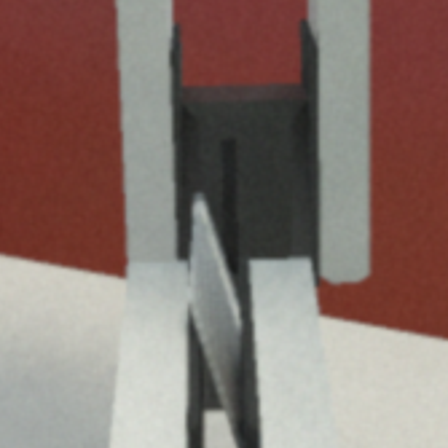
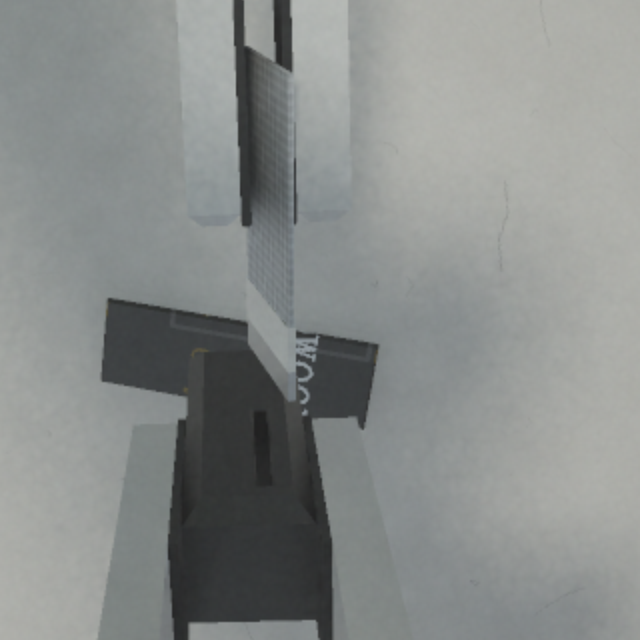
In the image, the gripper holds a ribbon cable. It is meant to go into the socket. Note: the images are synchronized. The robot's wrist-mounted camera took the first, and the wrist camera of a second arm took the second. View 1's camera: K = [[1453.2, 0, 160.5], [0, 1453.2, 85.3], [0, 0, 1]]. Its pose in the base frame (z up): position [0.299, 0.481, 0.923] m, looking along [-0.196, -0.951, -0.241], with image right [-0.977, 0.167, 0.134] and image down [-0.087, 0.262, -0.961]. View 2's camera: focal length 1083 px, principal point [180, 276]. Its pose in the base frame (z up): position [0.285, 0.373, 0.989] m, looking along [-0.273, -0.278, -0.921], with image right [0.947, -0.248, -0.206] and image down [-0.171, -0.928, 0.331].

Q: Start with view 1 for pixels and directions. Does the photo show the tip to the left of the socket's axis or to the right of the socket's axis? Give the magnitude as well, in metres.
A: 0.0014 m left

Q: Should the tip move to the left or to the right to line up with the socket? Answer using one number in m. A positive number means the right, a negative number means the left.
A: 0.0014

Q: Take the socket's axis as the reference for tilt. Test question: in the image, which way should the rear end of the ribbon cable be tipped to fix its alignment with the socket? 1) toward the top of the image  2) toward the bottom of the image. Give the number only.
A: 1

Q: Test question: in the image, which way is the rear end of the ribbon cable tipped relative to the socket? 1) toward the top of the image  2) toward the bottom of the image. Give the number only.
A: 2

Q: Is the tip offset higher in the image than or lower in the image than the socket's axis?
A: Lower

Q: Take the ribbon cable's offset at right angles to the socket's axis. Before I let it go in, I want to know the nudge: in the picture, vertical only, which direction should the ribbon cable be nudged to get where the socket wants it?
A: Up

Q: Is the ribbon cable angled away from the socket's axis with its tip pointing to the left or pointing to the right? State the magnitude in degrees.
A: 1° right

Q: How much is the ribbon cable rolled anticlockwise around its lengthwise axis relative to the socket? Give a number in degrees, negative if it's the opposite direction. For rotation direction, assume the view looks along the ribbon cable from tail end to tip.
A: 16

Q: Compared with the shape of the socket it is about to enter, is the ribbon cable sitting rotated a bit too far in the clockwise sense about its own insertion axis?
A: No

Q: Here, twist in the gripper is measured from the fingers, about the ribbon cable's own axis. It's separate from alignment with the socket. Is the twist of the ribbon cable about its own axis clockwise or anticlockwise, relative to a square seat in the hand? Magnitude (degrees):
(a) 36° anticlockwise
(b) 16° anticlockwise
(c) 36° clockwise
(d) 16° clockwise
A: b
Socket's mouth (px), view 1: [230, 207]
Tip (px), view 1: [219, 257]
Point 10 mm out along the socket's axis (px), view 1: [231, 226]
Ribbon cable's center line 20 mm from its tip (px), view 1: [218, 310]
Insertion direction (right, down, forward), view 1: [0.03, -0.14, 0.99]
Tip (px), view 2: [270, 370]
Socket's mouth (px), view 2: [262, 444]
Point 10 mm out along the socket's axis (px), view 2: [259, 378]
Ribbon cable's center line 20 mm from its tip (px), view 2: [268, 226]
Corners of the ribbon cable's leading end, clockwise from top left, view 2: [247, 343], [255, 342], [296, 400], [288, 401]
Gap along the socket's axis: 0.0087 m
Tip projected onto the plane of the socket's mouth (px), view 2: [272, 426]
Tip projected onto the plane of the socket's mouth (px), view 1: [219, 240]
